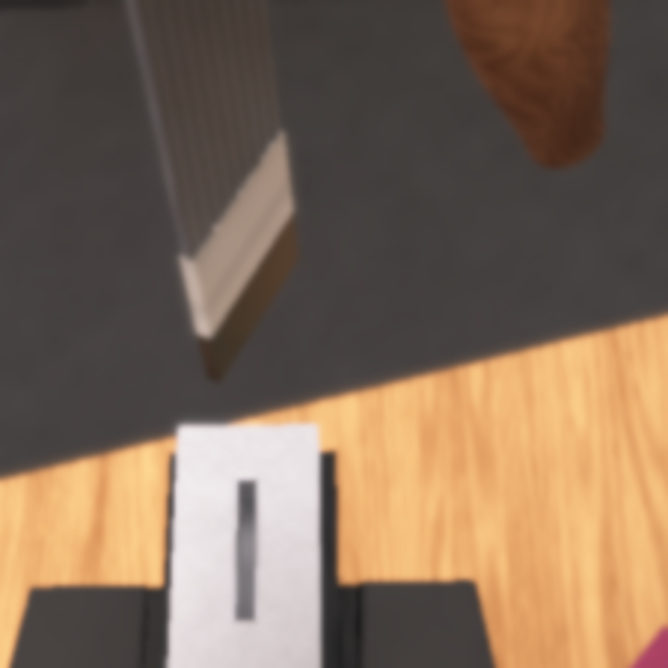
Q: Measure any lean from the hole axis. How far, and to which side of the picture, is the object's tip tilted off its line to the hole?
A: 3° to the right
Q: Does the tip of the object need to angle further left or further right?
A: Further left
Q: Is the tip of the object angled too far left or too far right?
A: Too far right
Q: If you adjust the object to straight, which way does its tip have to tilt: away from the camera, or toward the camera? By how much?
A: Away from the camera, 5 degrees
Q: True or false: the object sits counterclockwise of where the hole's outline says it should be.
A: False.
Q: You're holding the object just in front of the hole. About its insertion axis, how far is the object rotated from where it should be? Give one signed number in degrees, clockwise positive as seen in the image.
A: +25°
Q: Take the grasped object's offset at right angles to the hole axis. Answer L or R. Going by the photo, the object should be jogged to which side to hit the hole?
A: L
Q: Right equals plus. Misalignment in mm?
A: 2.4 mm
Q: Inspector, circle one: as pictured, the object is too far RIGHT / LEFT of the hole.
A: Right
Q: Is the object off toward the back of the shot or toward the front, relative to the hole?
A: Toward the back
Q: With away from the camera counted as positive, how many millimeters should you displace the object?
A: -6.8 mm
